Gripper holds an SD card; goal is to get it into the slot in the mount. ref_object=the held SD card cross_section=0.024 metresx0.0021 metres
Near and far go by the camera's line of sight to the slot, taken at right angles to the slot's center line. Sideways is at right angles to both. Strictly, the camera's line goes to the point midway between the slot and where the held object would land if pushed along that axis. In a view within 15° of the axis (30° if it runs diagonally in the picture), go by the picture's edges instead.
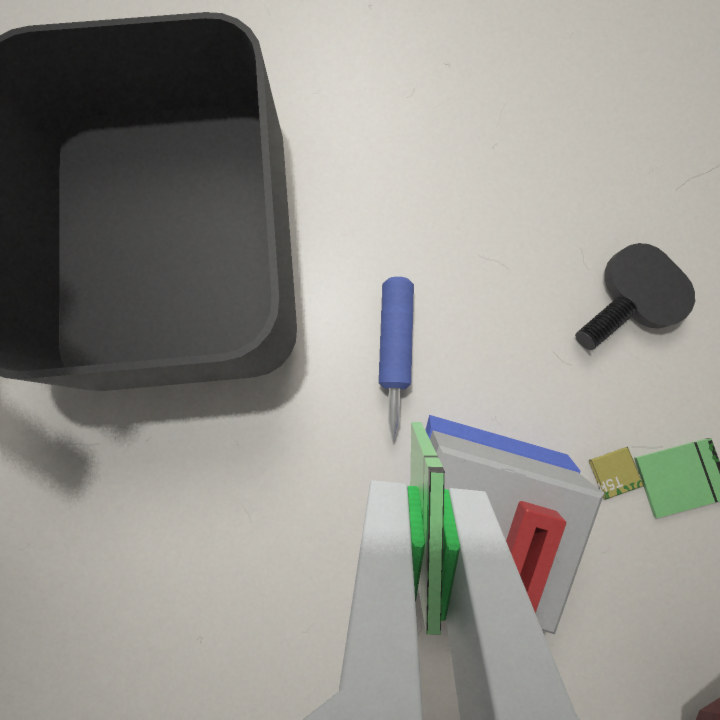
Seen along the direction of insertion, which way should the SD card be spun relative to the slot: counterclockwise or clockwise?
It should be spun clockwise.

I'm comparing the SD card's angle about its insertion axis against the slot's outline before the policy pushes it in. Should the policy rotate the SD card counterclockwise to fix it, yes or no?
No.

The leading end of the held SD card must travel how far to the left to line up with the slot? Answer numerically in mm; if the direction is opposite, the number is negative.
-17

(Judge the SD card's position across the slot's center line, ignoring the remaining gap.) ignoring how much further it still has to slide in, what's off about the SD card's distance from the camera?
it's too close

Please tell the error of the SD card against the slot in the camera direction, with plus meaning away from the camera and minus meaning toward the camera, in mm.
-58 mm

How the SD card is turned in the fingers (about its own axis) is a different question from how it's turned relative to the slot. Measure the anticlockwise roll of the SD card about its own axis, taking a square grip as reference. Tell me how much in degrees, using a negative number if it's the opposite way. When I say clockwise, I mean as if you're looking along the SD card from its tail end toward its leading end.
5

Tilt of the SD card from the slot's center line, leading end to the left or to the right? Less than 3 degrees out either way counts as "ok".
ok

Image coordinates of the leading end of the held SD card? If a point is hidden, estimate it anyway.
(415, 478)

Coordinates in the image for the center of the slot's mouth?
(529, 566)

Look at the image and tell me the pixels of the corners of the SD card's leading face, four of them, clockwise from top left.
(411, 421), (421, 421), (419, 533), (409, 533)

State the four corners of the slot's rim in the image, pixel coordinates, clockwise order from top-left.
(536, 527), (548, 531), (523, 604), (511, 601)

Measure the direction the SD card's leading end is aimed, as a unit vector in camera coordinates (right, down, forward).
[0.04, -0.08, 1.00]

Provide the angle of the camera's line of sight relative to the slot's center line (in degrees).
32 degrees

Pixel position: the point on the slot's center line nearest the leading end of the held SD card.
(600, 687)

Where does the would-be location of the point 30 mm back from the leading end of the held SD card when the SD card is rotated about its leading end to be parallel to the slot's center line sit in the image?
(428, 549)

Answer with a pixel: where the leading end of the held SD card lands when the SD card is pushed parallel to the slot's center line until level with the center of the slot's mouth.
(405, 425)

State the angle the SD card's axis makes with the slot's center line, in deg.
2 degrees

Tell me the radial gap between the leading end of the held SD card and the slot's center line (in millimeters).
60 mm
